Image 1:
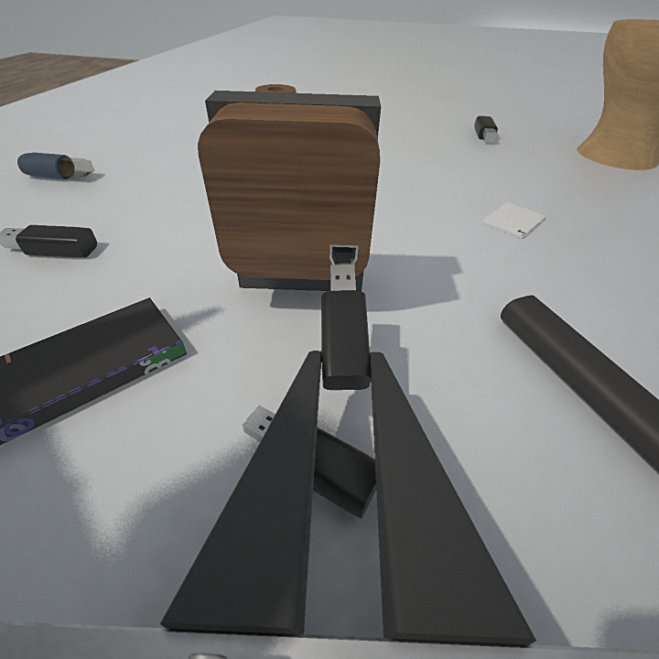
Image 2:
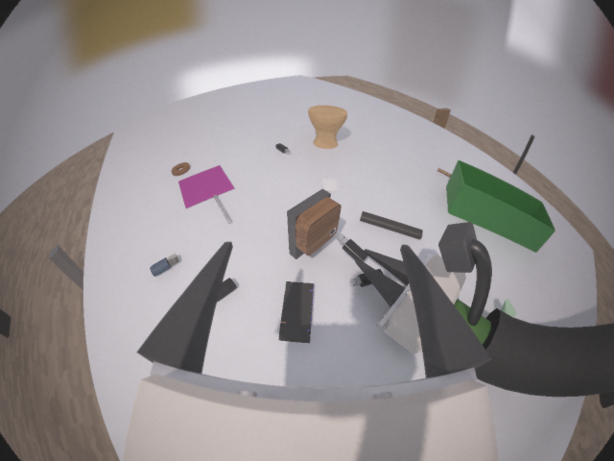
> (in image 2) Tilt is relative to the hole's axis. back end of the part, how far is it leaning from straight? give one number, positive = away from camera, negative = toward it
+13°

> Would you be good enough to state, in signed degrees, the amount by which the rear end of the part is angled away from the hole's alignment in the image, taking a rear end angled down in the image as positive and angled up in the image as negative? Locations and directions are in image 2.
+6°

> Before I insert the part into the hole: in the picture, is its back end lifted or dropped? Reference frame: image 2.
Dropped

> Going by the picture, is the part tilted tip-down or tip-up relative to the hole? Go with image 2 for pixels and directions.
tip-up
